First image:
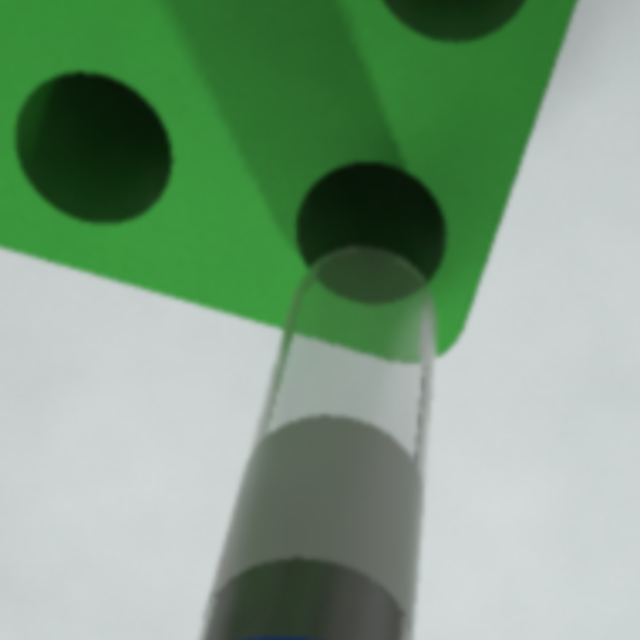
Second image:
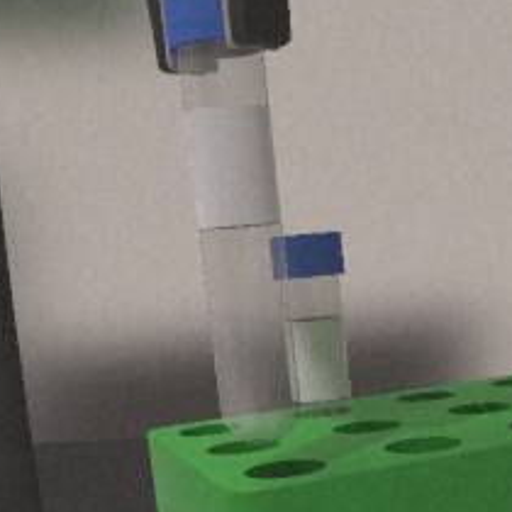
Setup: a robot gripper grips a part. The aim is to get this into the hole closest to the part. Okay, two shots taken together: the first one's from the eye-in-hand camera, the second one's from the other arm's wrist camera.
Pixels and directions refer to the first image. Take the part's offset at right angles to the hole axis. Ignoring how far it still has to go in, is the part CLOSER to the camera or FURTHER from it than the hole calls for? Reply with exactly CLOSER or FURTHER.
FURTHER

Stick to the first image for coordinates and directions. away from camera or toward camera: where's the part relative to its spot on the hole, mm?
away from camera, 4.1 mm

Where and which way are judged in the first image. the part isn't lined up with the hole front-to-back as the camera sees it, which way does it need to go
forward, toward the camera

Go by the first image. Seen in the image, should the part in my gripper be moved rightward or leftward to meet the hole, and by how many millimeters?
Leftward, 0.8 mm

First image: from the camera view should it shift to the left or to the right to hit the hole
to the left

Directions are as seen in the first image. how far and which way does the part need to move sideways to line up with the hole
0.8 mm left
